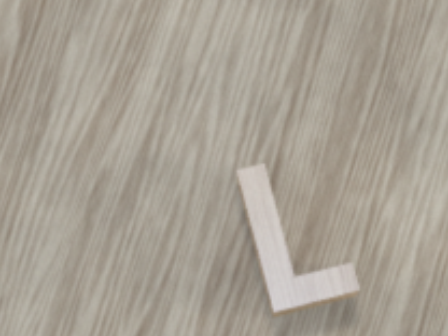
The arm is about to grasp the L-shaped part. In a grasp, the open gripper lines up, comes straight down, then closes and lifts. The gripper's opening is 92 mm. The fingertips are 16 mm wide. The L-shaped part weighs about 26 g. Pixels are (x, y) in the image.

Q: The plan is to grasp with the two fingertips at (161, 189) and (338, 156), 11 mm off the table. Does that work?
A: Yes.
